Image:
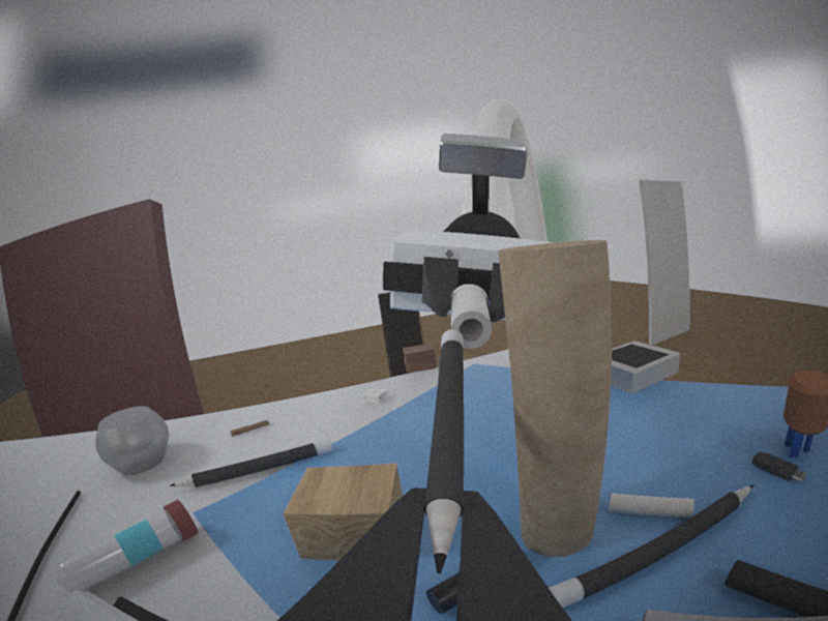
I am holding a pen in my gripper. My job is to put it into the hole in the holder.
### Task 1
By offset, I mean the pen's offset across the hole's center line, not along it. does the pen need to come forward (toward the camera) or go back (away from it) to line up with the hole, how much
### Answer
forward, 4 mm

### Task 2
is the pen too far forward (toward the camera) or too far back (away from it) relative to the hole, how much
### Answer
too far back, 4 mm

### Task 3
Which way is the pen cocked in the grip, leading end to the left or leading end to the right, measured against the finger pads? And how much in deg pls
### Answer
0°

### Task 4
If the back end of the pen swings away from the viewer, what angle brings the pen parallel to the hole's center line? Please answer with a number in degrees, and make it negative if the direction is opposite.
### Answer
-1

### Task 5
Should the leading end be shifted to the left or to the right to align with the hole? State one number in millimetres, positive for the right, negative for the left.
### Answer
9

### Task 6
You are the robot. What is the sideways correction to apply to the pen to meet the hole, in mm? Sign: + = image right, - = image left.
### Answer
+9 mm

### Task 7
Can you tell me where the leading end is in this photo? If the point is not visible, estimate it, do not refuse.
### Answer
[452, 338]

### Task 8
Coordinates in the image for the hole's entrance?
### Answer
[471, 330]

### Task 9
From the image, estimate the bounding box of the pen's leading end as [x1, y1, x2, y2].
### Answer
[444, 330, 460, 345]

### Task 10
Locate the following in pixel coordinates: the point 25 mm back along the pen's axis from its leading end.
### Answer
[451, 364]

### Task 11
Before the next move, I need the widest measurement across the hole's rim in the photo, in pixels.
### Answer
25

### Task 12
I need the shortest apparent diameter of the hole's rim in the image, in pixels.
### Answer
23

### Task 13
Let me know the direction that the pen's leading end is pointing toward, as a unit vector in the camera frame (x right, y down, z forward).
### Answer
[0.11, -0.35, 0.93]

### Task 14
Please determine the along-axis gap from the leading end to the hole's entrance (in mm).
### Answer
0

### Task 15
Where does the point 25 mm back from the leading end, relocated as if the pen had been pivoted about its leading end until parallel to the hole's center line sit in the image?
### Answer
[451, 363]

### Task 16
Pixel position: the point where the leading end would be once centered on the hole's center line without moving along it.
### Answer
[471, 330]

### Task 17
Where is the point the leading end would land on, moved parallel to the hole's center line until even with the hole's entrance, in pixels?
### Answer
[452, 338]
